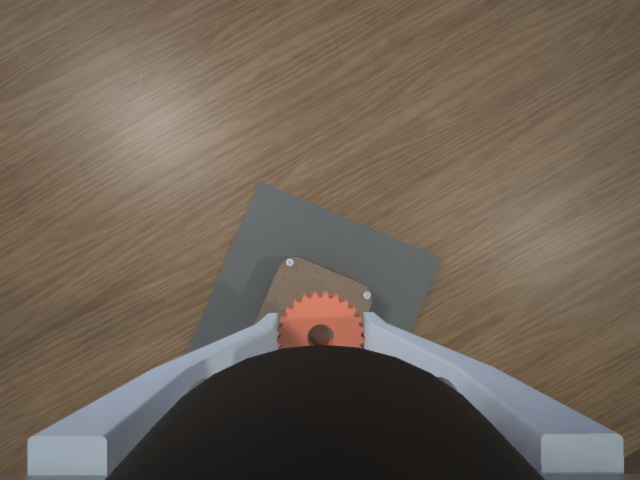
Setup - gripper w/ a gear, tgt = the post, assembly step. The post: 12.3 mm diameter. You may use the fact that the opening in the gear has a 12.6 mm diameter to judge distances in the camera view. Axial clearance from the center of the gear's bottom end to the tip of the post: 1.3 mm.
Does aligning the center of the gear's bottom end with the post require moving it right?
no
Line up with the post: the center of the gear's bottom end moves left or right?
left
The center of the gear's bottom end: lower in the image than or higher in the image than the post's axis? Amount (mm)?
3 mm higher
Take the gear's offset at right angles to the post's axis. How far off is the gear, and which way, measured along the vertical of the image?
3 mm toward the top
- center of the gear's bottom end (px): (320, 333)
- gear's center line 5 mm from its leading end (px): (320, 336)
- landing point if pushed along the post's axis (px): (320, 332)
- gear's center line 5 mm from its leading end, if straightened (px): (321, 336)
